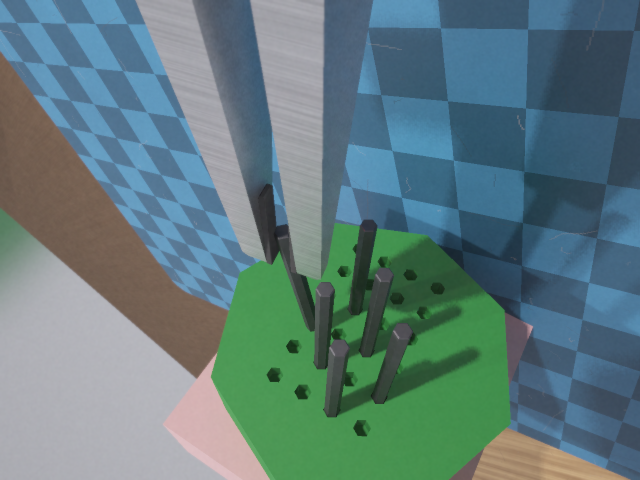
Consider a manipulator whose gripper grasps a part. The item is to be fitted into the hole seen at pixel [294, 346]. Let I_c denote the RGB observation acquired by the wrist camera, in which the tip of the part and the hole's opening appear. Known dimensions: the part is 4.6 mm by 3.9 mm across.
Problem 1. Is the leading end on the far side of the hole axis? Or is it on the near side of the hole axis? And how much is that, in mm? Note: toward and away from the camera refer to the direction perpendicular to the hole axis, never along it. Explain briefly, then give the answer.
Leading end at [313, 325], hole at [294, 346]
Gap along the axis ≈ 3.9 mm
Pushed straight in, it lands at [313, 330]
Its miss has a component of 14.9 px to the far side
Scale that way ≈ 2.94 px/mm
Offset = 14.9 / 2.94 = 5.1 mm
=> Far side, 5.1 mm

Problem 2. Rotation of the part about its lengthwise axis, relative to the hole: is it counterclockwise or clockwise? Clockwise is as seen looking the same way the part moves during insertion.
Counterclockwise

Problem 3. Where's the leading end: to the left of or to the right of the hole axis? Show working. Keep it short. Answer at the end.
Leading end at [313, 325], hole at [294, 346]
Gap along the axis ≈ 3.9 mm
Pushed straight in, it lands at [313, 330]
Its miss has a component of 19.5 px right
Scale that way ≈ 3.14 px/mm
Offset = 19.5 / 3.14 = 6.2 mm
=> Right

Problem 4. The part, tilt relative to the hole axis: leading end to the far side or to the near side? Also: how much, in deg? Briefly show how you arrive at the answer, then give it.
If it were straight, the part would be seen about 25° from end-on
It's seen about 25° from end-on
Its tail end leans 25 - 25 = 0°
=> 0 deg

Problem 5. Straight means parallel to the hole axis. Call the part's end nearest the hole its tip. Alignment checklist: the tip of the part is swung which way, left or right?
right

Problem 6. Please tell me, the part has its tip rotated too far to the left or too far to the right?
Too far to the right.
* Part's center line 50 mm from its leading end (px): [284, 237]
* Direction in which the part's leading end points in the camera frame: [0.12, 0.55, 0.83]
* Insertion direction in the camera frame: [-0.02, 0.56, 0.83]
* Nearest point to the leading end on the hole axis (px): [293, 341]
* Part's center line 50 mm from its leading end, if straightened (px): [314, 235]
